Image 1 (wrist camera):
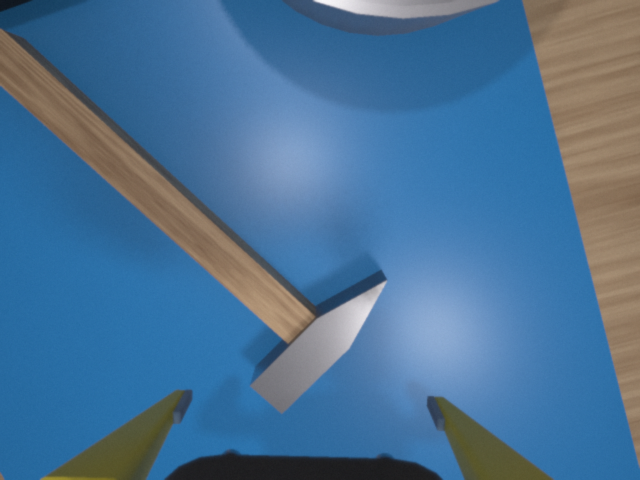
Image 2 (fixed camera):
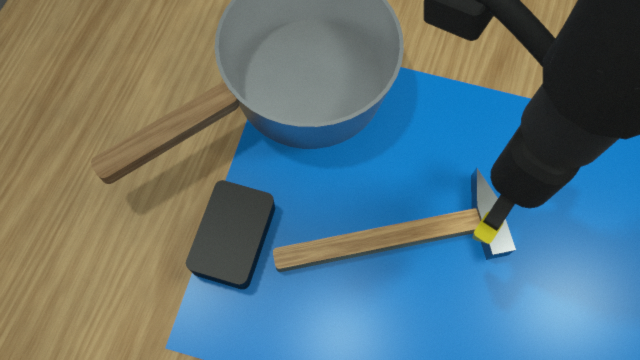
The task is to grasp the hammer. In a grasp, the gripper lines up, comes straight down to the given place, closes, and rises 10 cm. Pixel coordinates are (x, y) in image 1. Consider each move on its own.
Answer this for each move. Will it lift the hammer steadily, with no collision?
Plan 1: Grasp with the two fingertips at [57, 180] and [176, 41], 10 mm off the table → No
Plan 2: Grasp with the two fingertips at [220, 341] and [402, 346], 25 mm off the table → No
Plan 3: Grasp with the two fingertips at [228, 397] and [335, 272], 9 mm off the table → Yes
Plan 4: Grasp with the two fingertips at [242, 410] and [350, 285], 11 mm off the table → Yes
